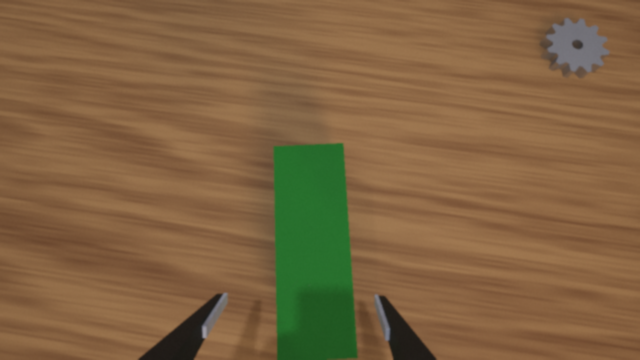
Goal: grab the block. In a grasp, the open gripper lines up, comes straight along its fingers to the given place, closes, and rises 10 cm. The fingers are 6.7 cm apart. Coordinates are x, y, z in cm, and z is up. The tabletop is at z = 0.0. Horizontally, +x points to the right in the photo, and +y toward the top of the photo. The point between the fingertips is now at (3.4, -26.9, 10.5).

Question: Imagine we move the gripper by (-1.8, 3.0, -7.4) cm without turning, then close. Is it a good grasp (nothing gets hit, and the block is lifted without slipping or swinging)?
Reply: No

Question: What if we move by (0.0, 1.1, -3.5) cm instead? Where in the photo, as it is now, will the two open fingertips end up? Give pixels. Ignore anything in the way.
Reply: (245, 271) and (364, 273)

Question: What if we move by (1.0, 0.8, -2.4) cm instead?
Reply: (258, 277) and (385, 278)

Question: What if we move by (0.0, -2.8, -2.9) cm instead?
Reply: (238, 349) and (368, 351)
